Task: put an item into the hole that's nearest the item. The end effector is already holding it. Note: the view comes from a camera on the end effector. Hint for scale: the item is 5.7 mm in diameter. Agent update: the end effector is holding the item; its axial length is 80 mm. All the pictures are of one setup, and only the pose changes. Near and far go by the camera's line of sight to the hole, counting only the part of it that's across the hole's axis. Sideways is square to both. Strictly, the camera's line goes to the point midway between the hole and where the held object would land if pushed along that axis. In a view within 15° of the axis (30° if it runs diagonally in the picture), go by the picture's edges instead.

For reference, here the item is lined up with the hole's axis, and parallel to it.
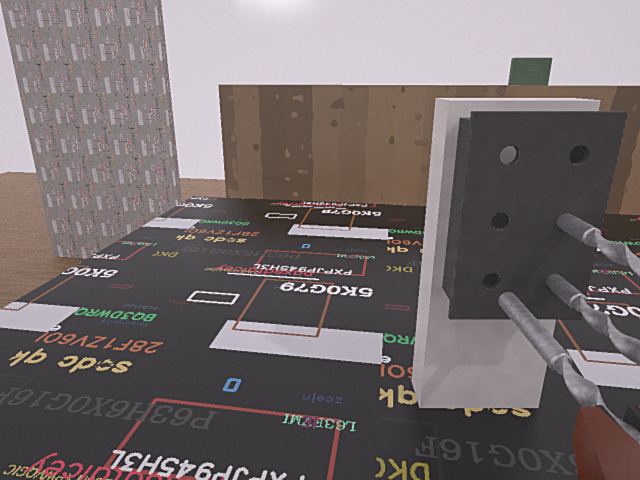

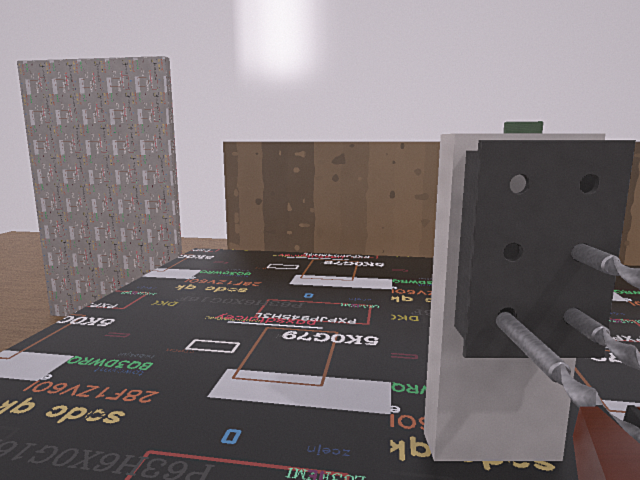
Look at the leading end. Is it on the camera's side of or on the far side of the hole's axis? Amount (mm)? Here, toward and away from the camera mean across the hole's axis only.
2.0 mm to the camera's side

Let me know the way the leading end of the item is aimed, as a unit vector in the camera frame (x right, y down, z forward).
[0.00, -0.21, 0.98]

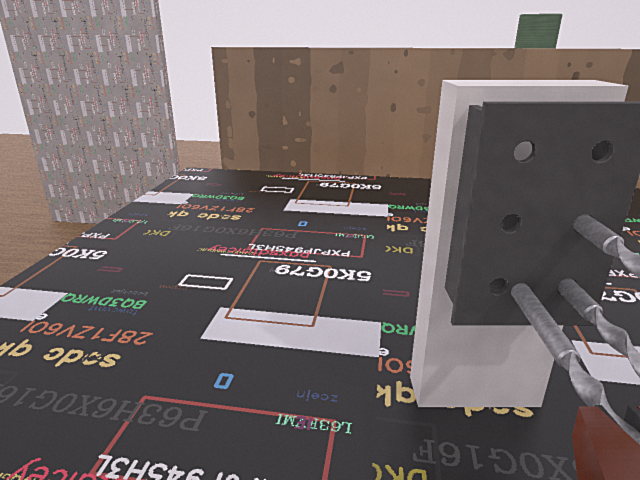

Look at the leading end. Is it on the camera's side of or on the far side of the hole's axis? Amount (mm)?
4.1 mm to the far side

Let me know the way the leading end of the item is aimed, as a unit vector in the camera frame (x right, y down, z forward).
[0.06, -0.39, 0.92]

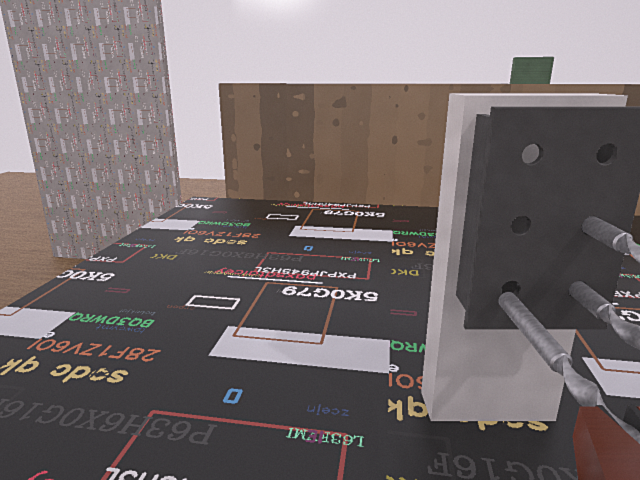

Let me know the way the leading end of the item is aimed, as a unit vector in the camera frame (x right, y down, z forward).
[0.00, -0.34, 0.94]

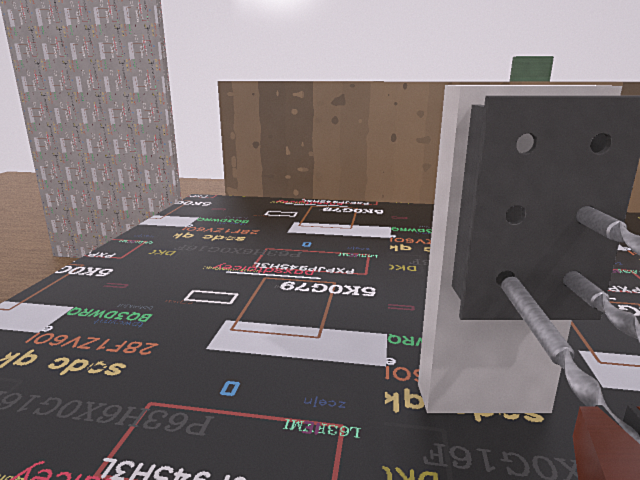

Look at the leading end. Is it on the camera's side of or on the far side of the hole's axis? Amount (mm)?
1.2 mm to the camera's side

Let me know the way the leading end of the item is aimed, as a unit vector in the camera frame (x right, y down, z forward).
[0.00, -0.43, 0.90]

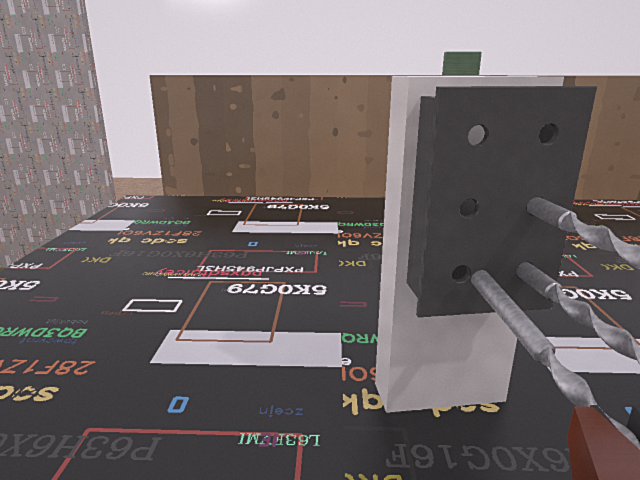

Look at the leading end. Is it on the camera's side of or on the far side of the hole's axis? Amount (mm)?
1.9 mm to the far side

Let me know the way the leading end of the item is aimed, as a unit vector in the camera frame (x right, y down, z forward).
[-0.16, -0.48, 0.86]

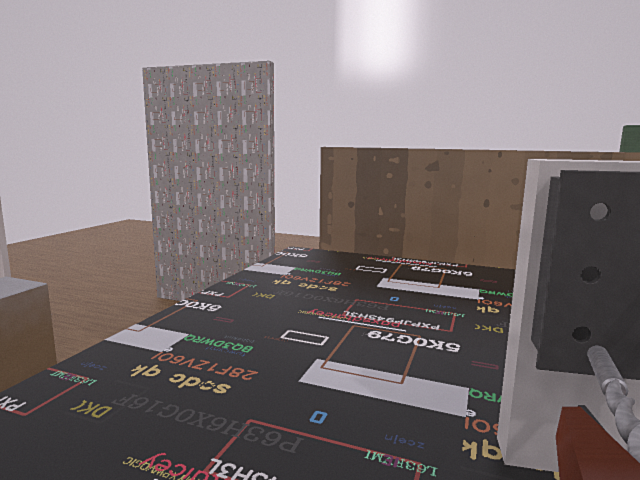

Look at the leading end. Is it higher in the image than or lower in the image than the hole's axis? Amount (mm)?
1.1 mm higher

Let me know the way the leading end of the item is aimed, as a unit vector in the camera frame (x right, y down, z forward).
[0.43, -0.03, 0.90]
